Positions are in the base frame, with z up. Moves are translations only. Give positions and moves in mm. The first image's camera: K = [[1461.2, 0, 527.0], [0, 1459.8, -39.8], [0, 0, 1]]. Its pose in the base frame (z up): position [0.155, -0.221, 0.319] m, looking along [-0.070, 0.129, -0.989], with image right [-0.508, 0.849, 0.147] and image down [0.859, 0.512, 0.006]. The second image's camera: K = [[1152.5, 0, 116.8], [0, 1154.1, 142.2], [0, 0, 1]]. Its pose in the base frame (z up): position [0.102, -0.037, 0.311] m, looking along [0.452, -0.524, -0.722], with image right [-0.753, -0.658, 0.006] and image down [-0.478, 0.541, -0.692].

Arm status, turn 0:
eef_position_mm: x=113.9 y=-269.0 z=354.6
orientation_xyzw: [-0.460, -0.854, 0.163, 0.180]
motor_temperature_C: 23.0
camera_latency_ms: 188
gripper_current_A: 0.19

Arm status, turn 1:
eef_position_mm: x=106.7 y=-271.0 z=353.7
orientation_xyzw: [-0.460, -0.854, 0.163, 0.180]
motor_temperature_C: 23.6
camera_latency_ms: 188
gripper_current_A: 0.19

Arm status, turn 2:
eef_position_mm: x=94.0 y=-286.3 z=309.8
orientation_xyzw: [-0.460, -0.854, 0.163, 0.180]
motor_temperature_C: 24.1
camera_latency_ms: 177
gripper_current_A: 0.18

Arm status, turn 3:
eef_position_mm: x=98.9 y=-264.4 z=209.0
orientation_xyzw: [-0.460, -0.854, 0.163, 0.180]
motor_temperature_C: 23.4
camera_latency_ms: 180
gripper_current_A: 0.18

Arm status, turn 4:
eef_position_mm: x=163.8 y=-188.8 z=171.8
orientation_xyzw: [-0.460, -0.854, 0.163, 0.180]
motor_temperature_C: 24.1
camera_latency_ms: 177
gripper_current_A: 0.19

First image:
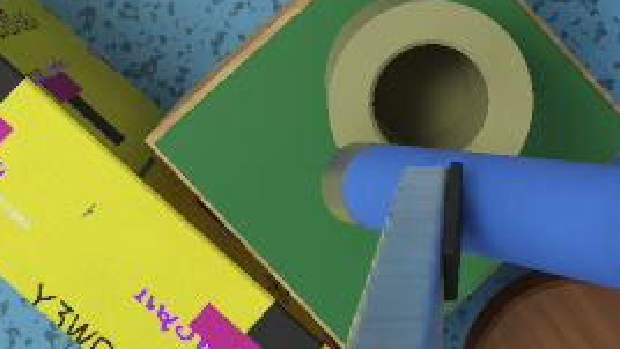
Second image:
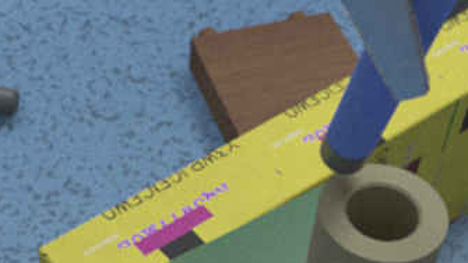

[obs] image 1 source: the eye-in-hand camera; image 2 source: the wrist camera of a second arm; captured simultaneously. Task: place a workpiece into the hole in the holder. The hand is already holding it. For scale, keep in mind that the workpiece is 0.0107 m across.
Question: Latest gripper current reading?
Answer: 0.19 A
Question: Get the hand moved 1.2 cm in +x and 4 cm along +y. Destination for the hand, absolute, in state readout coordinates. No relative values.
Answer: x=175.8 y=-148.8 z=171.8
